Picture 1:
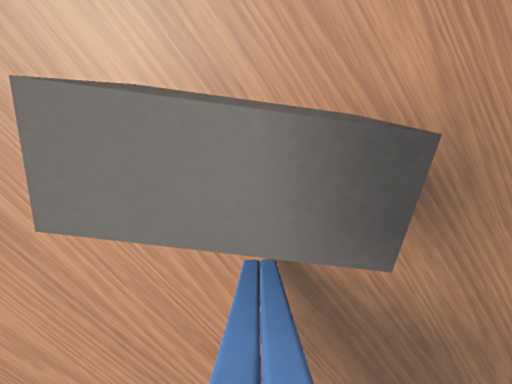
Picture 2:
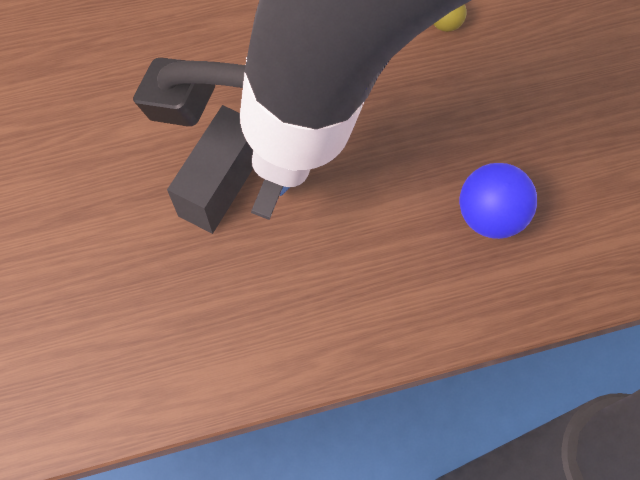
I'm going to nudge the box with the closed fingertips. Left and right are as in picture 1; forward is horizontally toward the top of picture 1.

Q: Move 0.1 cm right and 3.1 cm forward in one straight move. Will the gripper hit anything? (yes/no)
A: yes

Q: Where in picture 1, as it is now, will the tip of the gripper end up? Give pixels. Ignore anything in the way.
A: [262, 192]
